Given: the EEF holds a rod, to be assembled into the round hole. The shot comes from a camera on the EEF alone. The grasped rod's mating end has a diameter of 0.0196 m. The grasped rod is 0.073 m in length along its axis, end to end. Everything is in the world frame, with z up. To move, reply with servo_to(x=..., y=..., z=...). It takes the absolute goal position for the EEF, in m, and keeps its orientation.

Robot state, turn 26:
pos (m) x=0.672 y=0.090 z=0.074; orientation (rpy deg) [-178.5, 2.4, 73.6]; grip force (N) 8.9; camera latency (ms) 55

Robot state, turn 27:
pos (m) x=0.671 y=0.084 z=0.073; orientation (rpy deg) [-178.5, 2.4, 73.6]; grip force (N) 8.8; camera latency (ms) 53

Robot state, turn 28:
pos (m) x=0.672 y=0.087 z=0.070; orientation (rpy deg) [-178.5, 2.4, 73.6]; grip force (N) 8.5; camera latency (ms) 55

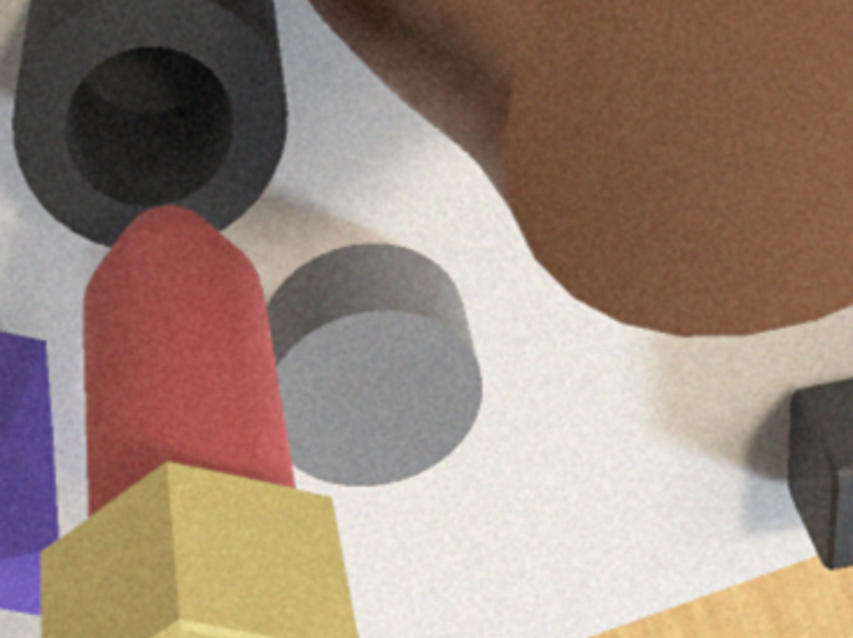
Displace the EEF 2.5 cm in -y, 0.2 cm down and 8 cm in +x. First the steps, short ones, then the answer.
Now at x=0.672 y=0.087 z=0.070
Move by x=0.080 y=-0.025 z=-0.002
x: 0.672 + 0.080 = 0.752
y: 0.087 - 0.025 = 0.062
z: 0.070 - 0.002 = 0.068
Answer: servo_to(x=0.752, y=0.062, z=0.068)
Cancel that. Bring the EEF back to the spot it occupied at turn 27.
servo_to(x=0.671, y=0.084, z=0.073)
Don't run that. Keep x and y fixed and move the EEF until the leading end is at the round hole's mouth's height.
servo_to(x=0.672, y=0.087, z=0.049)
